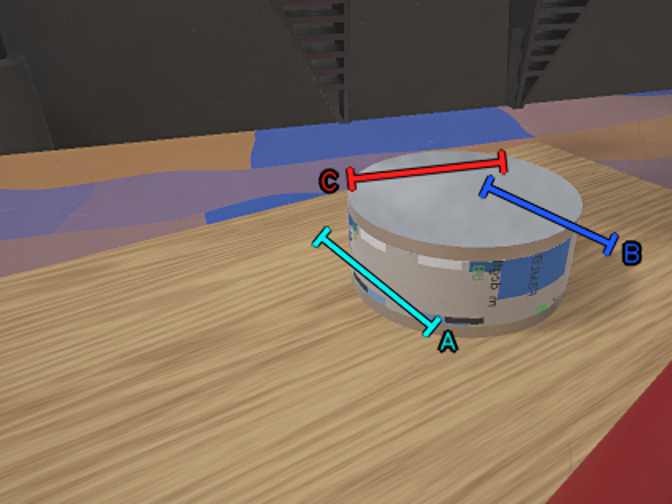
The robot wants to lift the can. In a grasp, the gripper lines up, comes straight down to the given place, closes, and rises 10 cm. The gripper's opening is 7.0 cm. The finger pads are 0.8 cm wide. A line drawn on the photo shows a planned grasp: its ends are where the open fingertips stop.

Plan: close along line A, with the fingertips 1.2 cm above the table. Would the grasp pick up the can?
No.
